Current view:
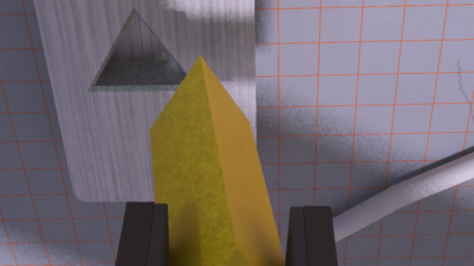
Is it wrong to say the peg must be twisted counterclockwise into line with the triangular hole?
No

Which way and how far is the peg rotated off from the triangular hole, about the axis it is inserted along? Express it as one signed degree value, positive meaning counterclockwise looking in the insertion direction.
-3°

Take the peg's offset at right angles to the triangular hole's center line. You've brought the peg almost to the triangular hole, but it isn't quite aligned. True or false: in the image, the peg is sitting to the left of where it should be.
False

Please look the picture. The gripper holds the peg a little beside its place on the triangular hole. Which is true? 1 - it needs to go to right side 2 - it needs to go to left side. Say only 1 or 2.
2

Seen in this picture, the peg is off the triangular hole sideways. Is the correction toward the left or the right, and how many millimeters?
Toward the left, 14.5 mm

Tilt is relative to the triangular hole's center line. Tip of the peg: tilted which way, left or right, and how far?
9° to the left

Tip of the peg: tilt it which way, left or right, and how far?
9° to the right

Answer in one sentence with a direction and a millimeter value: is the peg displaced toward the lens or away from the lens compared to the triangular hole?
It is displaced 4.1 mm toward the lens.
